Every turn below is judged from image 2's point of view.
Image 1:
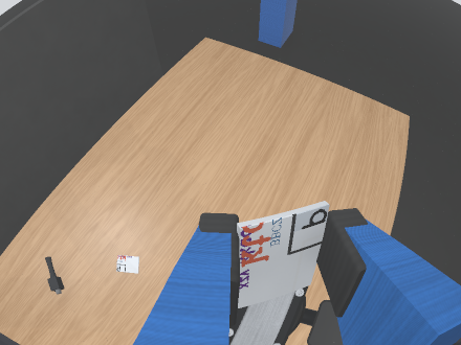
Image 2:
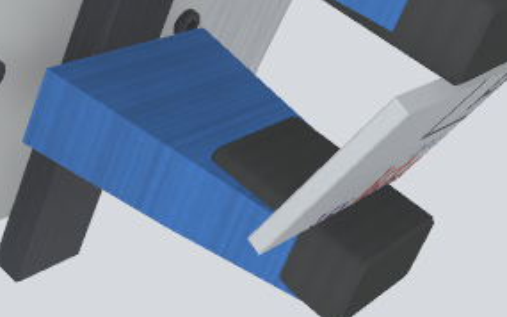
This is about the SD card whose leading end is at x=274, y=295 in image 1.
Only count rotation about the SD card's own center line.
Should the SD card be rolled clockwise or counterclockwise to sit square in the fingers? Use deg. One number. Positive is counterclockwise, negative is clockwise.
18
